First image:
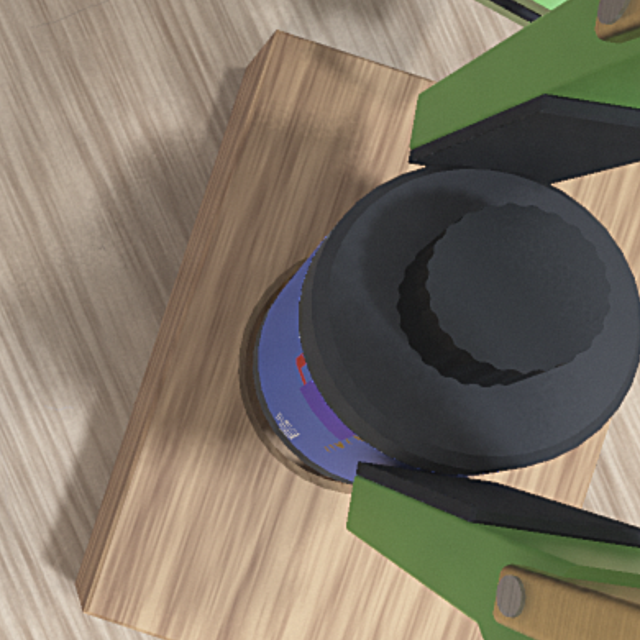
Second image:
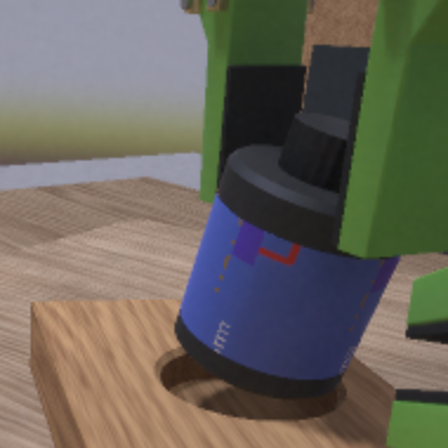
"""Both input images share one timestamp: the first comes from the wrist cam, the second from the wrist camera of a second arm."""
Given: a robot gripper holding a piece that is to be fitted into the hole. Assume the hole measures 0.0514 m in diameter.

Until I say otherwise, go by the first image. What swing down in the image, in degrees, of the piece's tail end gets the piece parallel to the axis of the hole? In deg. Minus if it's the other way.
11
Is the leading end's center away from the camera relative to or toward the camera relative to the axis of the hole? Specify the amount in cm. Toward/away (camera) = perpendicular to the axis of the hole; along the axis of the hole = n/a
toward, 0.15 cm
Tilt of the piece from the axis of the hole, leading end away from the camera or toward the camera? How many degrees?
away, 5°
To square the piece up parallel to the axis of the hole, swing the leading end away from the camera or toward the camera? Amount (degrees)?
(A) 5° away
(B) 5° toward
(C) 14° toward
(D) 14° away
B
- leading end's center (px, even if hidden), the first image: (370, 371)
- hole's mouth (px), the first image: (364, 368)
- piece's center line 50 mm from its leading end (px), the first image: (471, 312)
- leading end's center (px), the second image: (255, 353)
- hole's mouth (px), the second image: (248, 376)
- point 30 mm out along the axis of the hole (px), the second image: (264, 278)
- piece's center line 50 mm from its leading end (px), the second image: (320, 188)
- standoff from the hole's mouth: 0.70 cm
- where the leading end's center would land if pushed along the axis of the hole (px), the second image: (251, 375)
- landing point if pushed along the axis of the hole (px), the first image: (357, 370)
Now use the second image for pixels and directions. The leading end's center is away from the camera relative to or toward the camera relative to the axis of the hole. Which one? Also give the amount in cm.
away, 0.14 cm
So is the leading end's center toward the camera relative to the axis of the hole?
no
